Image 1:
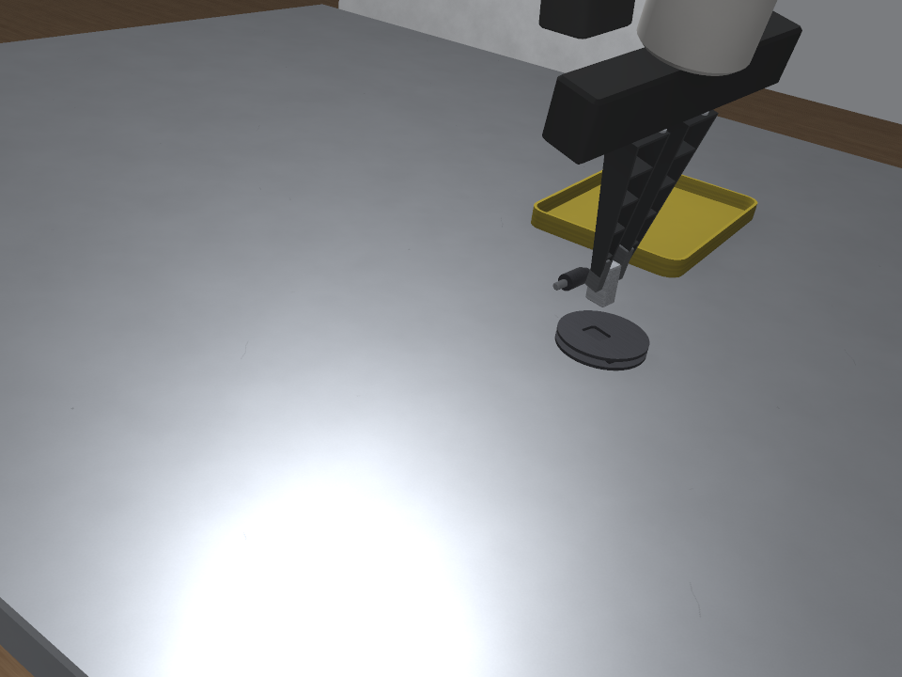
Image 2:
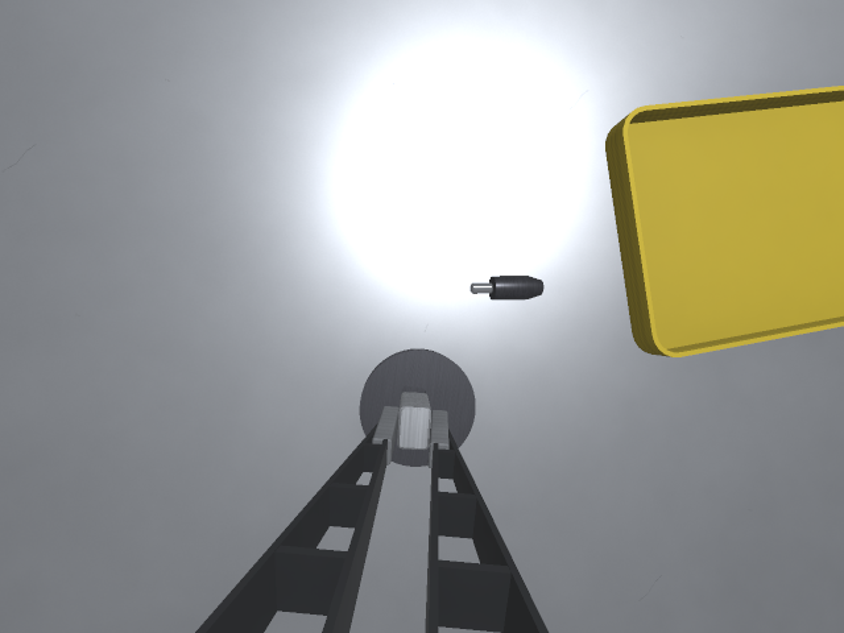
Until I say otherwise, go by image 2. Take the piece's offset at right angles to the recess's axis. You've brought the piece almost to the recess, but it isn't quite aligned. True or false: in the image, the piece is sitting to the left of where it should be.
True
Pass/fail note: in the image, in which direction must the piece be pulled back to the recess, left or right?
Right
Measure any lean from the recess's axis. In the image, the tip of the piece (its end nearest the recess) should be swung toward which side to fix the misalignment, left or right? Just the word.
left
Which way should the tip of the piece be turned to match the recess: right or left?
Left
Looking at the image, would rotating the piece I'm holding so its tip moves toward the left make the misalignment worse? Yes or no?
No
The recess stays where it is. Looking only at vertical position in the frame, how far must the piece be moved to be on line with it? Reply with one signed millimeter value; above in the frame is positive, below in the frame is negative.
-2.4 mm
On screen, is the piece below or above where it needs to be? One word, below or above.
above
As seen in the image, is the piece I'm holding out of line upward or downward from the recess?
upward
